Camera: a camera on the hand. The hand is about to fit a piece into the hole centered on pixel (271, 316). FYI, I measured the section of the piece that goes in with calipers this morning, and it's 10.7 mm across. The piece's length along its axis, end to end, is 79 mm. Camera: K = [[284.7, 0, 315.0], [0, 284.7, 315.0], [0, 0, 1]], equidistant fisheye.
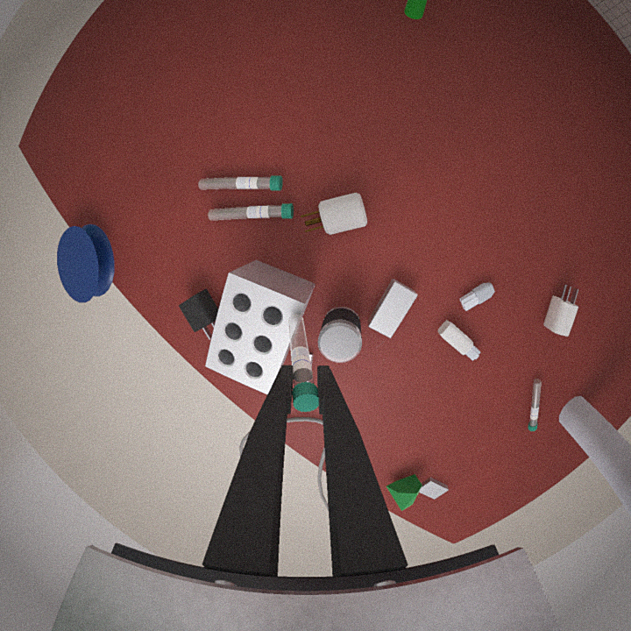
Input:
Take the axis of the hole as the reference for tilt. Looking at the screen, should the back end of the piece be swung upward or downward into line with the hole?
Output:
upward
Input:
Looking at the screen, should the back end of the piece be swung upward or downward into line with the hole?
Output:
upward
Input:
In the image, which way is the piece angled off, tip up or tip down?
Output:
Tip up
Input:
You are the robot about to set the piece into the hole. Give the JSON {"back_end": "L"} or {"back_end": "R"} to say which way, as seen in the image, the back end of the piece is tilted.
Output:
{"back_end": "R"}
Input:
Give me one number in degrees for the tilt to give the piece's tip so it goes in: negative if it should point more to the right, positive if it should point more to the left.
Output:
-13.9°
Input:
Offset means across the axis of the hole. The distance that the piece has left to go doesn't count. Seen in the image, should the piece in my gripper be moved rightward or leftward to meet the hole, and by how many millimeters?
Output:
Leftward, 18.5 mm
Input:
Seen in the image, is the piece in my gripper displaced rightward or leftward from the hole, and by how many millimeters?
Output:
Rightward, 18.5 mm
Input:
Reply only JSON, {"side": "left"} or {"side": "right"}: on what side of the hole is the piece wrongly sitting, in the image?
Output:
{"side": "right"}
